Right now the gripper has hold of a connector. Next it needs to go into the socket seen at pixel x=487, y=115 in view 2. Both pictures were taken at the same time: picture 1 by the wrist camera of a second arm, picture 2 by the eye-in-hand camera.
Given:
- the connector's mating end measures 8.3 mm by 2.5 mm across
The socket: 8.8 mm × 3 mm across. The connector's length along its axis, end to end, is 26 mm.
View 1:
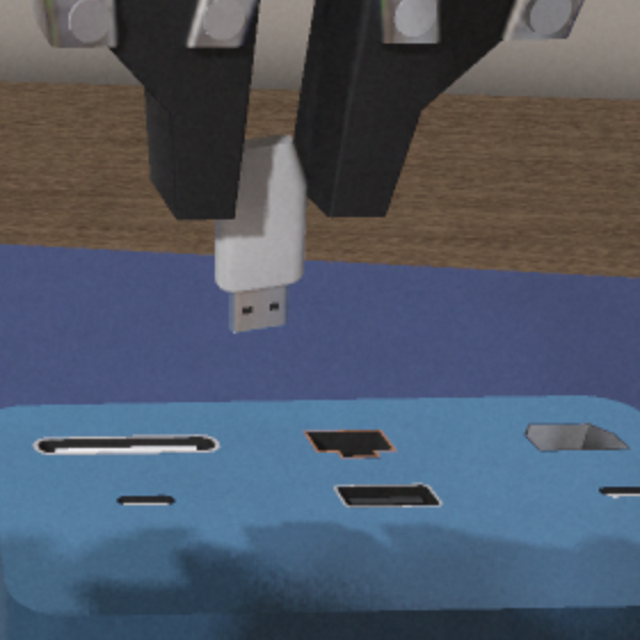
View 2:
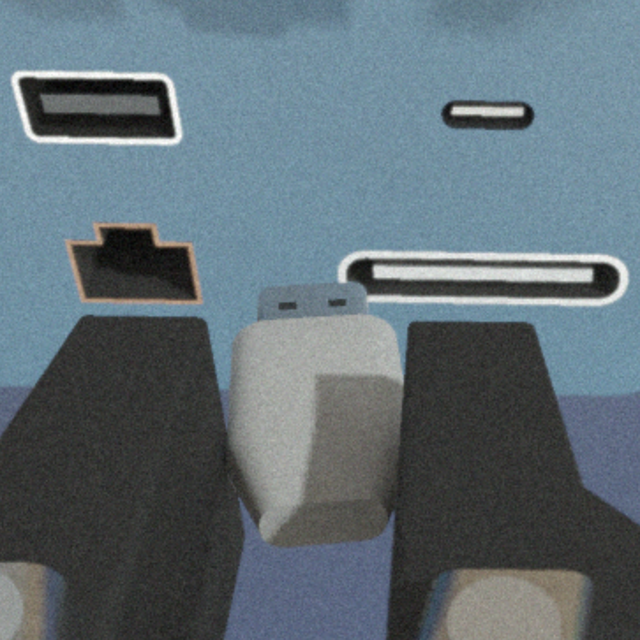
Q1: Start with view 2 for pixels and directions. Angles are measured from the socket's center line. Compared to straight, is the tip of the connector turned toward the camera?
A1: No

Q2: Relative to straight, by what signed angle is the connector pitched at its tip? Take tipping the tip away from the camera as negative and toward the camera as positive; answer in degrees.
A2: -7°

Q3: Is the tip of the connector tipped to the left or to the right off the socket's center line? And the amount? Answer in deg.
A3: 7 deg left

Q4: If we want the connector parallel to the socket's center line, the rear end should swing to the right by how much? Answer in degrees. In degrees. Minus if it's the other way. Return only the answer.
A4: -7

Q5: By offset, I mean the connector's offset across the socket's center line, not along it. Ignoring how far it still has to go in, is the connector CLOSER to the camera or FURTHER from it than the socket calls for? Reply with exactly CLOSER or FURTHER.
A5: FURTHER

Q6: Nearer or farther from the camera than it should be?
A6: farther

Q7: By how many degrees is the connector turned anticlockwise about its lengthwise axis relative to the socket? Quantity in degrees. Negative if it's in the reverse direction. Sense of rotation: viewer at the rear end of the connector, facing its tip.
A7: 0

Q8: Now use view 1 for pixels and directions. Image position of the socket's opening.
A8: (146, 500)

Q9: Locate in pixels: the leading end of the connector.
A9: (258, 325)

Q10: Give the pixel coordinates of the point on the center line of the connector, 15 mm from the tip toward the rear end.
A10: (260, 224)

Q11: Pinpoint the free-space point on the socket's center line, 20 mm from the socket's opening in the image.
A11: (158, 376)

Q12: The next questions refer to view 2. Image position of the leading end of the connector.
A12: (312, 296)

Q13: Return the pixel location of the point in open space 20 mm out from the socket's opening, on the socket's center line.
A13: (489, 235)

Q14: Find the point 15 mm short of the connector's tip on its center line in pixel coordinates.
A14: (318, 411)

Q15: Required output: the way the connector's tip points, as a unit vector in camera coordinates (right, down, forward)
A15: [-0.14, -0.58, 0.80]

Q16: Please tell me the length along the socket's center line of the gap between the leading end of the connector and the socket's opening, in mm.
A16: 26.8

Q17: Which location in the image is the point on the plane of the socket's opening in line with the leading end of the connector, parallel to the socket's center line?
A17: (343, 124)

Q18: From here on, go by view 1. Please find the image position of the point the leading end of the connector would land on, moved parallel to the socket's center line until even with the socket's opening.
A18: (234, 494)

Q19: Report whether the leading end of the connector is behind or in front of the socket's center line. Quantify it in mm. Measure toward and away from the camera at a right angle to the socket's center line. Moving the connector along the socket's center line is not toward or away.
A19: 4.6 mm behind

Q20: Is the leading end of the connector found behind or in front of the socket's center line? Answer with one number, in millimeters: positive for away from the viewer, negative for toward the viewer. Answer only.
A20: 4.6
